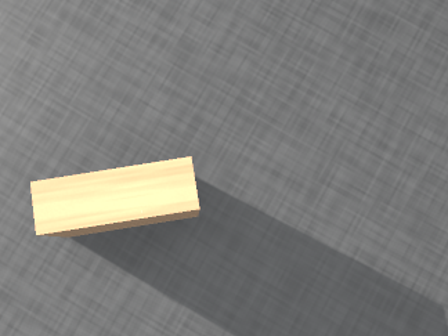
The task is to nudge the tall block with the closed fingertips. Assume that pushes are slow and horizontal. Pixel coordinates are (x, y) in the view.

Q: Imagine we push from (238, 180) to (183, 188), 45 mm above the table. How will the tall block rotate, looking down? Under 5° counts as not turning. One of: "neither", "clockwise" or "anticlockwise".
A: neither
